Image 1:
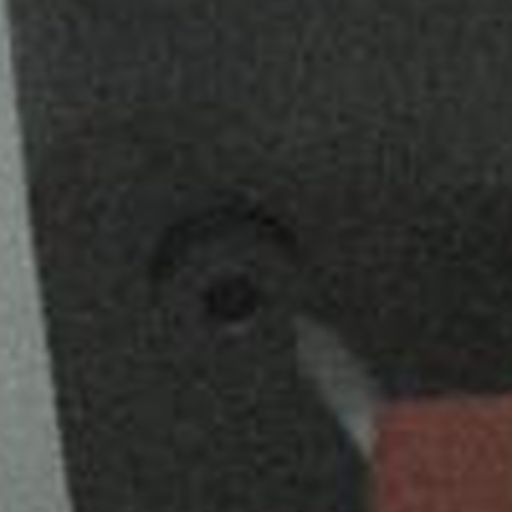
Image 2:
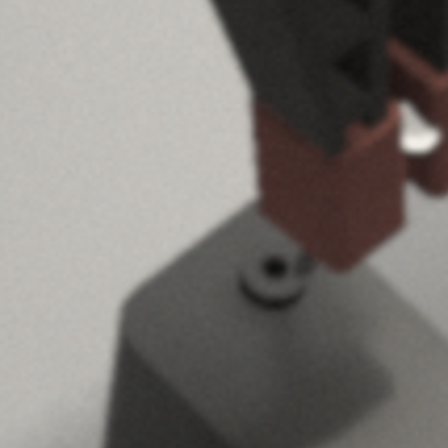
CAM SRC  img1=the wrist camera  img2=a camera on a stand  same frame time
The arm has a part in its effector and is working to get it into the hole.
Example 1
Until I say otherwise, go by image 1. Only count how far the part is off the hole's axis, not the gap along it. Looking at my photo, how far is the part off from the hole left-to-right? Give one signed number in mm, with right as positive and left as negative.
+2.9 mm

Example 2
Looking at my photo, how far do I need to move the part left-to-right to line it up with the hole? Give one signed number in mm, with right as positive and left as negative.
-2.9 mm

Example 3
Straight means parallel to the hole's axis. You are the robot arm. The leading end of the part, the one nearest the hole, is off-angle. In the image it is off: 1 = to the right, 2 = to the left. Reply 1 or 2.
2

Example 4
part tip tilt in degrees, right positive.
-12

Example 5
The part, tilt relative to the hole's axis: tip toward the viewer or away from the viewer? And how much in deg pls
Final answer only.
3 deg away
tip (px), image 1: (296, 316)
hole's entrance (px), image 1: (232, 304)
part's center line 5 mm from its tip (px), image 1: (333, 368)
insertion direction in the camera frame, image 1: [-0.20, -0.35, 0.91]
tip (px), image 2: (294, 278)
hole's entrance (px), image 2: (274, 267)
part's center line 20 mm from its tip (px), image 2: (350, 206)
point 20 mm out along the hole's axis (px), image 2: (293, 175)
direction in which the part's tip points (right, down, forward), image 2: [-0.22, 0.46, 0.86]
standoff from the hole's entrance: 1.7 mm
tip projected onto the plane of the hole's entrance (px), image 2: (292, 285)
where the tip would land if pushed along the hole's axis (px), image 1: (291, 295)

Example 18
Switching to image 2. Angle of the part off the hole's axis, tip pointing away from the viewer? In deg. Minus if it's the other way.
4

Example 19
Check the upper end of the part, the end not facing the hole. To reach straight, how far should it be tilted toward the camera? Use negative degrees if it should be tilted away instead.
-4°
